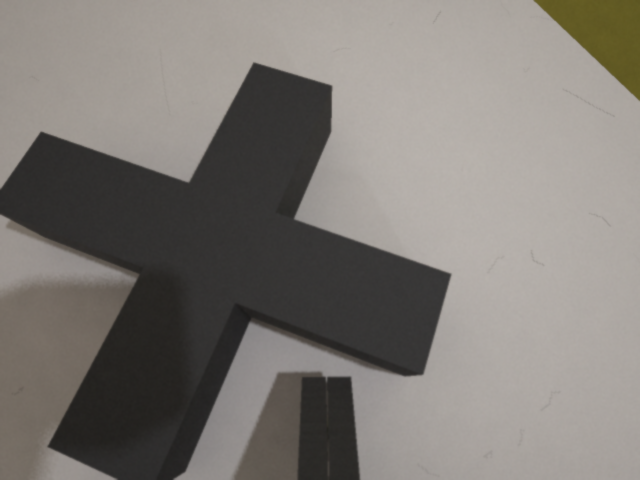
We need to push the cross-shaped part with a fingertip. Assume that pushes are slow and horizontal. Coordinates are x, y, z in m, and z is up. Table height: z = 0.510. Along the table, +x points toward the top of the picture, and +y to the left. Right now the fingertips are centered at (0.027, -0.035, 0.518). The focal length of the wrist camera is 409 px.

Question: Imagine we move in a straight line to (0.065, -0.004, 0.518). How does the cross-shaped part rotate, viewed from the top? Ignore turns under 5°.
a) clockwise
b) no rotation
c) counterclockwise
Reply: b

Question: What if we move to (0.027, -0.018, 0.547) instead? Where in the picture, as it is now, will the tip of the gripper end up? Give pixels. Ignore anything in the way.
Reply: (233, 411)
